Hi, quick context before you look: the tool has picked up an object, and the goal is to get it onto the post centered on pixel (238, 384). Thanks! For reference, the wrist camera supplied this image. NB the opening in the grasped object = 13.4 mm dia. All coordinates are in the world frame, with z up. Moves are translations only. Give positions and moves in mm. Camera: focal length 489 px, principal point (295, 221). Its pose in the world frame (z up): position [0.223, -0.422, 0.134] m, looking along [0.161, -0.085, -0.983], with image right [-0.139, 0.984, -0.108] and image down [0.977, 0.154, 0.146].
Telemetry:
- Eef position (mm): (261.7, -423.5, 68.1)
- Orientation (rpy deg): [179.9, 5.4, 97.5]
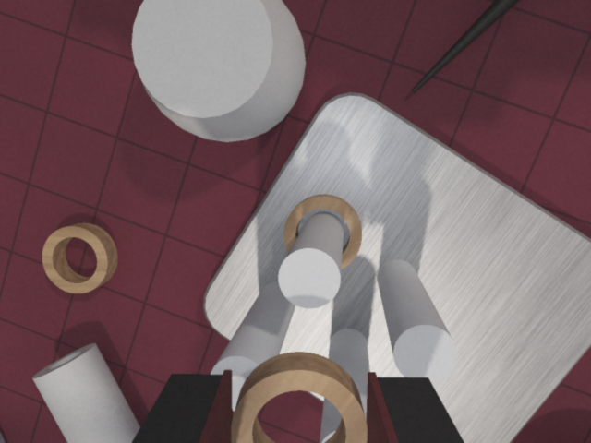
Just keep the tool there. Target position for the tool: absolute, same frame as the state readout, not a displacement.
(261.7, -423.5, 68.1)
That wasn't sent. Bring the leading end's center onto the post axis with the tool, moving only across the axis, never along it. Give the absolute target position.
(263.4, -434.7, 68.1)
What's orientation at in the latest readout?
[179.9, 5.4, 97.5]
